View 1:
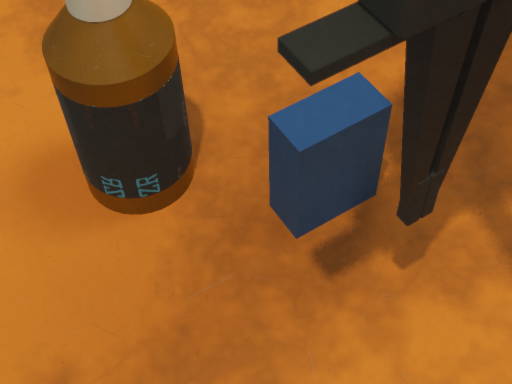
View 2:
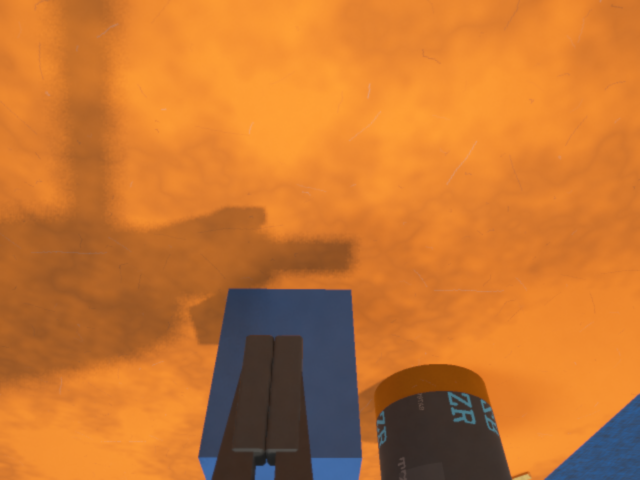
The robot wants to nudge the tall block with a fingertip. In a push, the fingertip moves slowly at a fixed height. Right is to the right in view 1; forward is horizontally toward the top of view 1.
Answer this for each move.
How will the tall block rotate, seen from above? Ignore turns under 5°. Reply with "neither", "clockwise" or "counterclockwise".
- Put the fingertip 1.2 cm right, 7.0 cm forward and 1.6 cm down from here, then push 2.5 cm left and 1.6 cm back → clockwise
